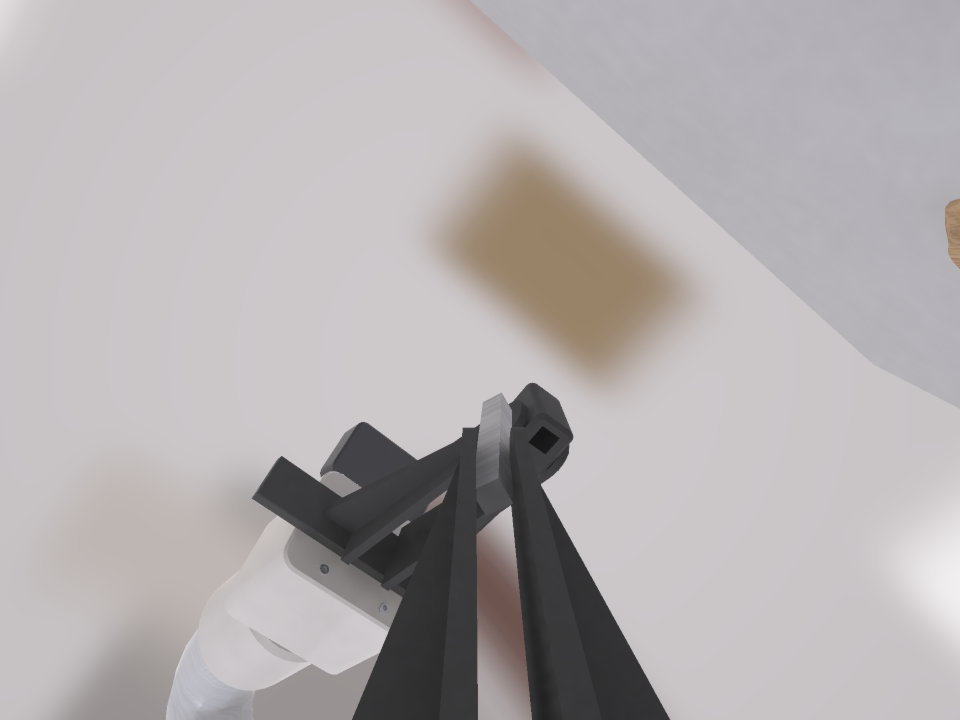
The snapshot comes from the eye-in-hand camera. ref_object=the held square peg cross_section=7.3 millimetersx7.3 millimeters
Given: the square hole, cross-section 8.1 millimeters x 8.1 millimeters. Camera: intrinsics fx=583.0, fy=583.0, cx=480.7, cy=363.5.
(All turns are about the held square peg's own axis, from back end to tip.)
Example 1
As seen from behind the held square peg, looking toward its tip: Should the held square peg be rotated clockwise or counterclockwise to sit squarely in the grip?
clockwise

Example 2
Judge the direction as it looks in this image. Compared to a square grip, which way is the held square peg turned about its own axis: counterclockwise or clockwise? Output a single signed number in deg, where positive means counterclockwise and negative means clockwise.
29
